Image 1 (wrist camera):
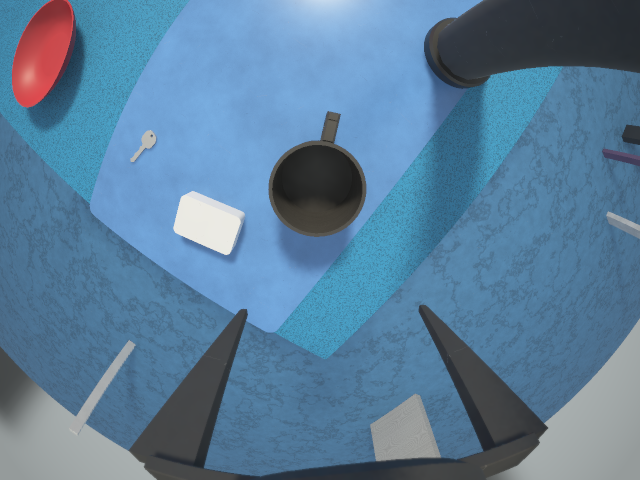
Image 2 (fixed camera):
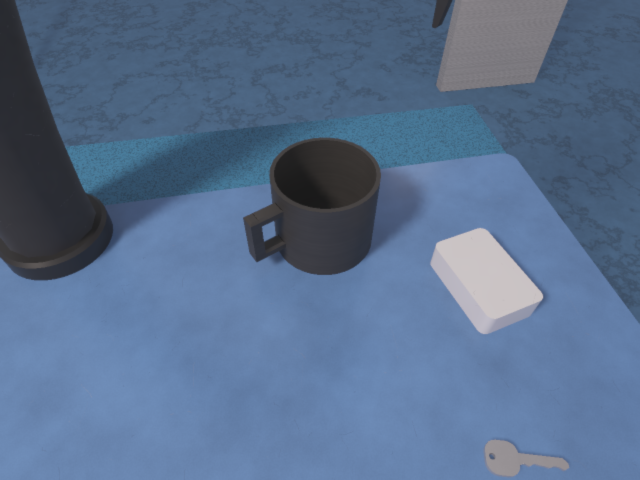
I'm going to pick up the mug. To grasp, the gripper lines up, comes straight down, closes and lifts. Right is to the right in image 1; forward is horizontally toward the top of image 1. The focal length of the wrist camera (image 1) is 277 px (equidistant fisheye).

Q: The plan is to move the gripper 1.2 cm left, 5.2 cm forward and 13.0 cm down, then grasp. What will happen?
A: It's held firmly, and lifts cleanly.

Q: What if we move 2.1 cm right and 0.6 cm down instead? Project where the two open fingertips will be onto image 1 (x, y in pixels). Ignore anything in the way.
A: (283, 306) and (445, 299)

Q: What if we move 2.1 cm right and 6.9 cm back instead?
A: (290, 387) and (426, 379)

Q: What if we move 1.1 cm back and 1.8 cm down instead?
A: (255, 308) and (407, 305)

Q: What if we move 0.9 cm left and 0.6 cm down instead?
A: (234, 305) and (402, 303)

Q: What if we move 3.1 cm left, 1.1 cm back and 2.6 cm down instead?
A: (215, 300) and (361, 300)

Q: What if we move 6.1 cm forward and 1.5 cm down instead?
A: (242, 201) and (424, 200)

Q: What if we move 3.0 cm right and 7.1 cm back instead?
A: (303, 389) and (436, 379)

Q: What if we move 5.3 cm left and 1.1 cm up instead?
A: (161, 317) and (332, 323)
